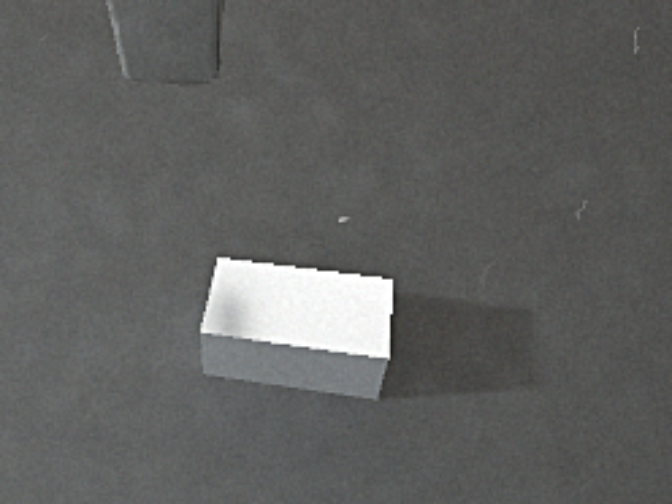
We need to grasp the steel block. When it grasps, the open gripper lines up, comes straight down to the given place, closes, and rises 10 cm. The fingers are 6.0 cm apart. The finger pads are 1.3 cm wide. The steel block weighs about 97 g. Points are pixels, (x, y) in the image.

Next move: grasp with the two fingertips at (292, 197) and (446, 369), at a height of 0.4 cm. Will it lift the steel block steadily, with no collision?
No
